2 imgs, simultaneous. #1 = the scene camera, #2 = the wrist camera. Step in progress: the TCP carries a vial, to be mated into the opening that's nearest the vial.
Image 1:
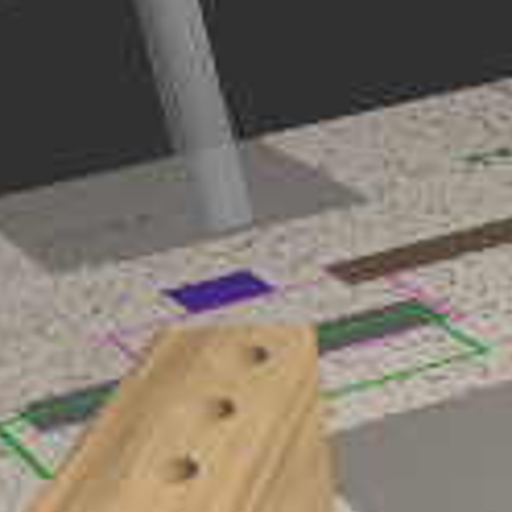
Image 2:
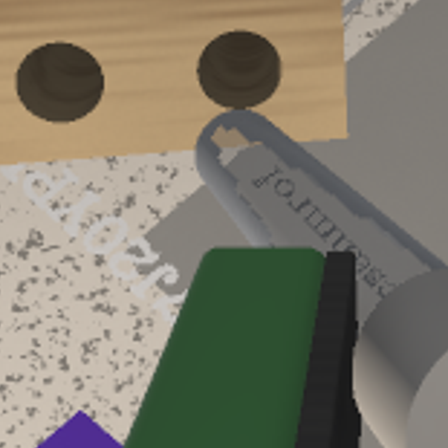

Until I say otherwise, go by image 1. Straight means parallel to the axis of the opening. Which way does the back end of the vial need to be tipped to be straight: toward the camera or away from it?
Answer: The back end needs to be tipped toward the camera.

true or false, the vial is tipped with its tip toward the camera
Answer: true

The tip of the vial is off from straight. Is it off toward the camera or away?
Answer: toward

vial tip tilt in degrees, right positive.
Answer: 7

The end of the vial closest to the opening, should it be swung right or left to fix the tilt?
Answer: It should be swung left.

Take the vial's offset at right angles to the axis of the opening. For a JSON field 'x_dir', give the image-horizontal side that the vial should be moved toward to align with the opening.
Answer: left
